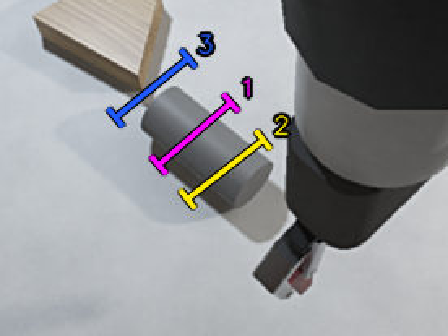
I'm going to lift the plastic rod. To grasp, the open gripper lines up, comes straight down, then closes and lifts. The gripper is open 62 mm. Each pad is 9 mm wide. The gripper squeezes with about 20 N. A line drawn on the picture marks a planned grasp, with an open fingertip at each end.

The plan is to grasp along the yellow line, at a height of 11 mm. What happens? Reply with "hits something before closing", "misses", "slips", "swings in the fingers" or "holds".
holds
